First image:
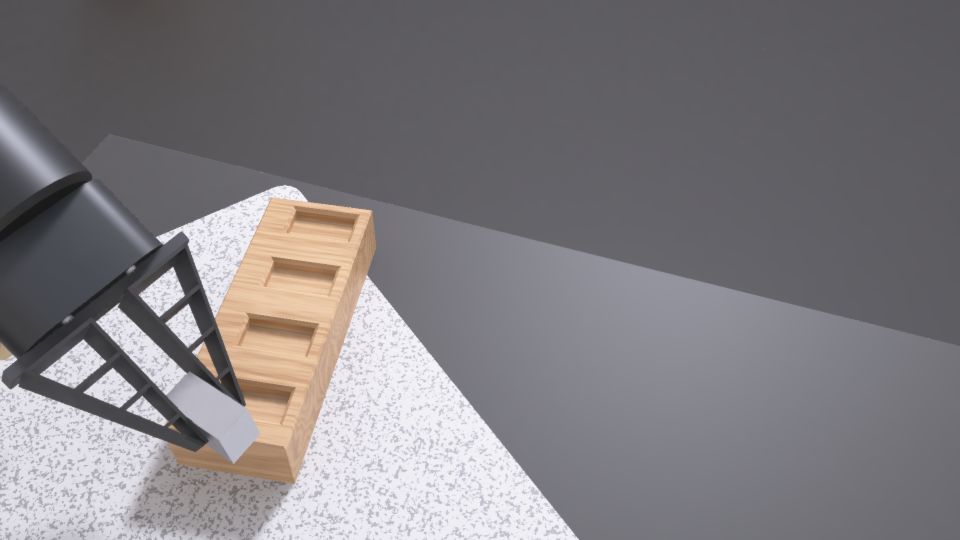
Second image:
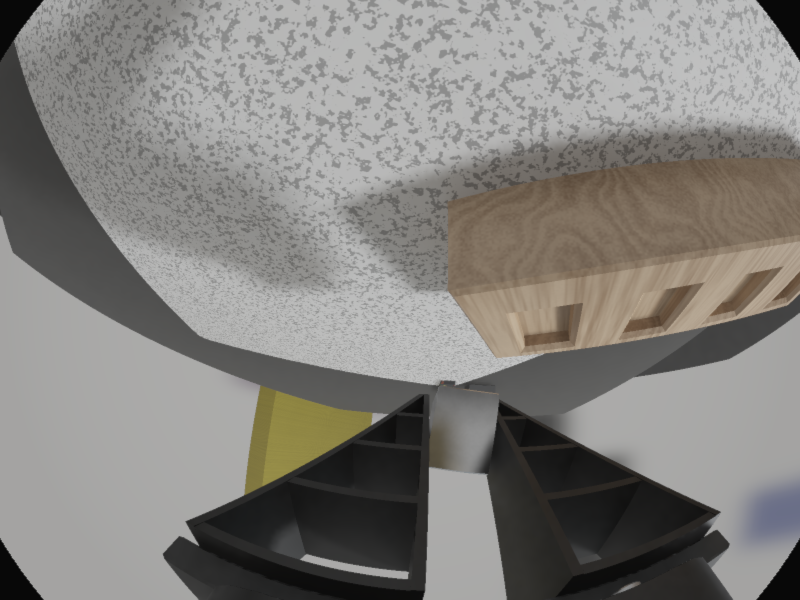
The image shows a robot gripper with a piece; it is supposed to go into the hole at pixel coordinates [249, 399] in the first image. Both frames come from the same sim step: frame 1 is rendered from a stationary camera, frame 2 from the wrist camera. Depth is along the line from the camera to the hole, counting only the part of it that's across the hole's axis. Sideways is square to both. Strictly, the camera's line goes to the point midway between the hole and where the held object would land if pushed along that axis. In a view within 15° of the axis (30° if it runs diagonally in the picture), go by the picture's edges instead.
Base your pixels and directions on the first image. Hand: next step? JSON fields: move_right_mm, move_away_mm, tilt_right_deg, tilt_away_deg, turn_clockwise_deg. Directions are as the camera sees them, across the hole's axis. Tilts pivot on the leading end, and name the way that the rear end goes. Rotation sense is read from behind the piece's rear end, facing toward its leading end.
{"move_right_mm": 17.3, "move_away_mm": 24.8, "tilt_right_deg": 6, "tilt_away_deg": 2, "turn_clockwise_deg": -25}
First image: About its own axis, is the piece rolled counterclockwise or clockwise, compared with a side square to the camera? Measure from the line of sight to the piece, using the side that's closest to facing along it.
counterclockwise
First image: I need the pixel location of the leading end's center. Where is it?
(219, 429)
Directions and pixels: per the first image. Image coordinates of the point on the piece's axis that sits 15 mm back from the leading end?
(209, 413)
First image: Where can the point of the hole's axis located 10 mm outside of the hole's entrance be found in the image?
(245, 388)
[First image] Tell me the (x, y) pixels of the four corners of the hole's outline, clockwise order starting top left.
(220, 379), (290, 390), (279, 421), (207, 409)
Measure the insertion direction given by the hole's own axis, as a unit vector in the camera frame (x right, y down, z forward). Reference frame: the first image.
[-0.01, 0.66, 0.75]
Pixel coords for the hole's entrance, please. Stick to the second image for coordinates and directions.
(546, 333)
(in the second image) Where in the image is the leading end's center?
(460, 398)
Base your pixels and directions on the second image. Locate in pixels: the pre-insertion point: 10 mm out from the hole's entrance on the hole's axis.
(549, 361)
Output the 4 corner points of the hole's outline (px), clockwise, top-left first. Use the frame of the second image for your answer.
(513, 315), (576, 306), (570, 345), (525, 351)
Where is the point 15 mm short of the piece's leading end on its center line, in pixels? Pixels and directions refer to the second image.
(453, 442)
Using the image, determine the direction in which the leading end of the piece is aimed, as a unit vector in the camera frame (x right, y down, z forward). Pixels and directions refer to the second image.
[0.20, -0.87, 0.45]
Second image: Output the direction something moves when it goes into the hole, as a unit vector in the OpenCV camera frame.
[0.09, -0.89, 0.45]
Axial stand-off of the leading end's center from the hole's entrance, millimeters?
20.4 mm
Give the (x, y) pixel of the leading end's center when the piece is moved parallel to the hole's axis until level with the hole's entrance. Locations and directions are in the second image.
(462, 342)
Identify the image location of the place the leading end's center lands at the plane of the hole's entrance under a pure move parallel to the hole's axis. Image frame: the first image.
(227, 453)
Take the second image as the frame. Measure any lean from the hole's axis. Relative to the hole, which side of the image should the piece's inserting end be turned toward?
Left
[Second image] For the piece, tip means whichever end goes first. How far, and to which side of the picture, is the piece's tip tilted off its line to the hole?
6° to the right
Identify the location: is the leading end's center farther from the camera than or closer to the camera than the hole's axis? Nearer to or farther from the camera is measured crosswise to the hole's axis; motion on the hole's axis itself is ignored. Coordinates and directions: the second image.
farther
